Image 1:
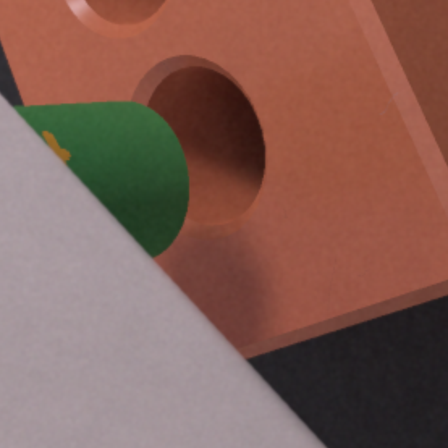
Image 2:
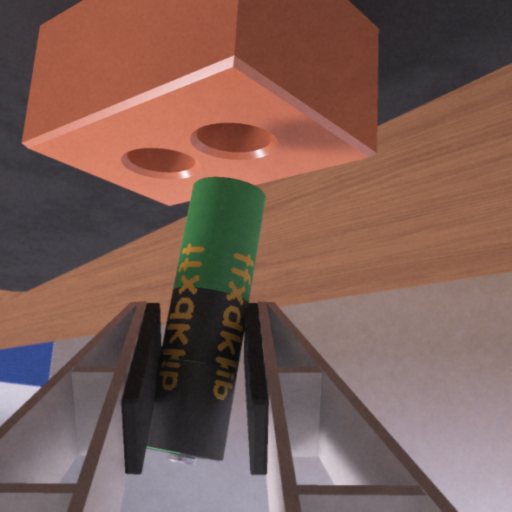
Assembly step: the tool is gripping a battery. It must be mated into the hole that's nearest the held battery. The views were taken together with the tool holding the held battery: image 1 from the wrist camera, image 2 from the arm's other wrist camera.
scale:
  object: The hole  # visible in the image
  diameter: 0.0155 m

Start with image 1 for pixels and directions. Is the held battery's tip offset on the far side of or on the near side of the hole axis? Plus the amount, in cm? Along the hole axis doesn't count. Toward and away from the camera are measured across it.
0.32 cm to the near side

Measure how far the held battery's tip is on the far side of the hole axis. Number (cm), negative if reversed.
-0.32
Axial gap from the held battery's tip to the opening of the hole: 1.18 cm
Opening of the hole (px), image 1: (192, 147)
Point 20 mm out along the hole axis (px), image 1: (32, 181)
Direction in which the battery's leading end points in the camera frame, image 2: [0.17, -0.95, 0.26]

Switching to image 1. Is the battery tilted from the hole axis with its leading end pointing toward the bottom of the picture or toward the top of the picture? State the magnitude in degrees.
4.6 degrees down

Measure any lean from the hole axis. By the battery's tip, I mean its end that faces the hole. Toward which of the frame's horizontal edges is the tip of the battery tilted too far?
Toward the bottom edge
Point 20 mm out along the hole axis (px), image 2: (227, 236)
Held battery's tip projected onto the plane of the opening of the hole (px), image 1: (221, 160)
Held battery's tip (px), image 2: (229, 190)
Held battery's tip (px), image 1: (129, 181)
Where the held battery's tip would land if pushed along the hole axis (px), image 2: (233, 134)
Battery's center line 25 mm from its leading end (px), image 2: (207, 315)

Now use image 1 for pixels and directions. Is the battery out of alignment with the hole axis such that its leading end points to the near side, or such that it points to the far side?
Far side

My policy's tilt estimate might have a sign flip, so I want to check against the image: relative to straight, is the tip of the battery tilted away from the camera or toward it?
The tip is tilted away from the camera.
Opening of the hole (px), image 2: (233, 142)
